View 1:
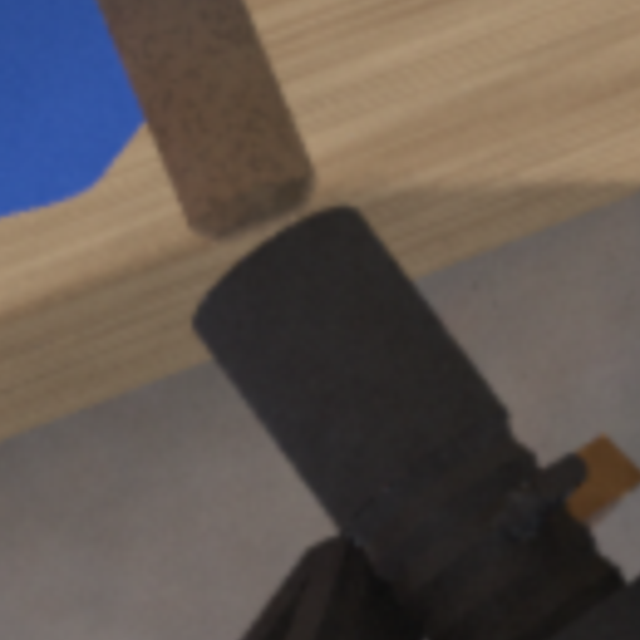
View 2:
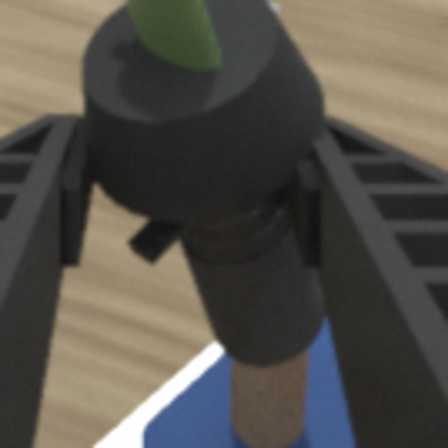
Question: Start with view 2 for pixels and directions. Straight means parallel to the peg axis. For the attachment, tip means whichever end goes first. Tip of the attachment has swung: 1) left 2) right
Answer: 2
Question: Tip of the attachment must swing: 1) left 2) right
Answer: 1
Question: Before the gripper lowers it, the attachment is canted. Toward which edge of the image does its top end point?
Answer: Left
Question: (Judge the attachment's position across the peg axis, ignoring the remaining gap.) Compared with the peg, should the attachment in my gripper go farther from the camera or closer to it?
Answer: It should go farther from the camera.
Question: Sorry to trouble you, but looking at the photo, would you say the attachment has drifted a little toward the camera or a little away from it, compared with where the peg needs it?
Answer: toward
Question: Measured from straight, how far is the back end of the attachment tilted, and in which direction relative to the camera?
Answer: 2°, toward the camera
